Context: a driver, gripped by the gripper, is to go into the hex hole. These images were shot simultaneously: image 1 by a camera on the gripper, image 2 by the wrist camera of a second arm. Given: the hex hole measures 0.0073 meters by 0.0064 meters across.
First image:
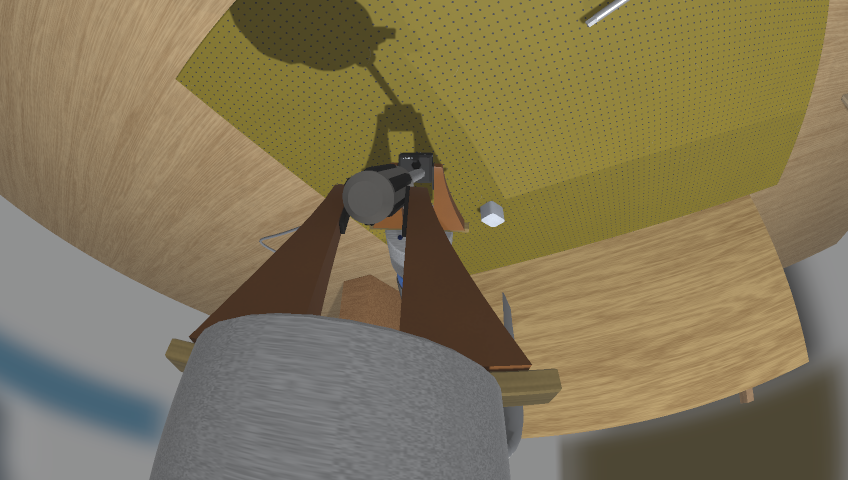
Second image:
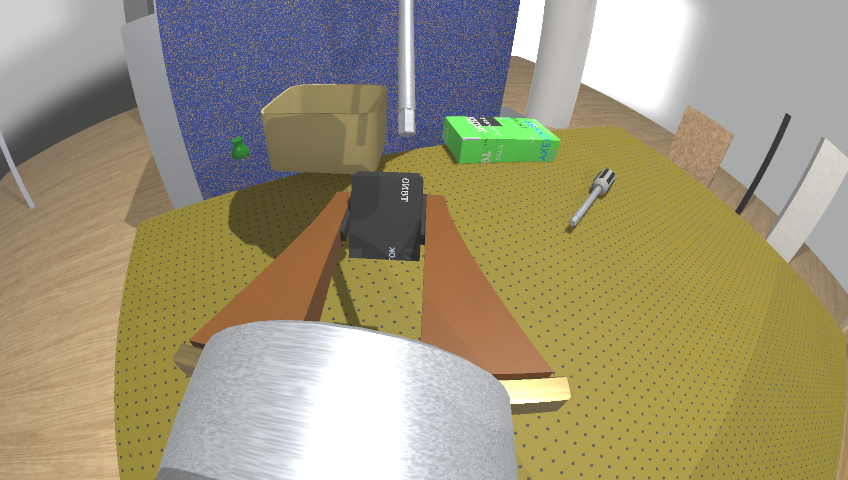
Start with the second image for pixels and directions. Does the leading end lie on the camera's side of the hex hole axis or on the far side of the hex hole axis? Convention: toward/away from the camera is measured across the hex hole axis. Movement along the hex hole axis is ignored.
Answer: camera's side

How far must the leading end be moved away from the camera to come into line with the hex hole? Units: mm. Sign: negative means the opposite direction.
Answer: 4

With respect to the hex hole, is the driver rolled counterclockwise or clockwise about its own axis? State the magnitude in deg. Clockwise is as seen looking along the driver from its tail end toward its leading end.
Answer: 20° counterclockwise

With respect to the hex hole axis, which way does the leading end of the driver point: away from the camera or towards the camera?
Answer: towards

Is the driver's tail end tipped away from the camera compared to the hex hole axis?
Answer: yes

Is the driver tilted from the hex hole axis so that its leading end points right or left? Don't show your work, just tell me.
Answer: right

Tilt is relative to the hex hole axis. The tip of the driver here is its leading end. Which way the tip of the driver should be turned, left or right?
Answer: It should be turned to the left.
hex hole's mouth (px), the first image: (416, 164)
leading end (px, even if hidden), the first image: (420, 173)
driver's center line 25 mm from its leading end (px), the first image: (415, 175)
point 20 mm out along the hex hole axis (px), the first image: (413, 167)
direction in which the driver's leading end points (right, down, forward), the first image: [0.13, -0.26, 0.96]
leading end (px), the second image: (407, 134)
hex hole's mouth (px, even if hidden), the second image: (393, 176)
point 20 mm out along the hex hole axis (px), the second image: (396, 127)
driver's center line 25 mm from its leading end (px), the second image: (406, 77)
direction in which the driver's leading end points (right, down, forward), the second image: [0.03, 1.00, 0.00]
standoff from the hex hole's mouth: 16 mm
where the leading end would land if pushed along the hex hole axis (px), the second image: (404, 175)
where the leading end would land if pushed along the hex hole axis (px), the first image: (422, 170)

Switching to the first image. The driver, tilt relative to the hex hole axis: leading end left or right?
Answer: right
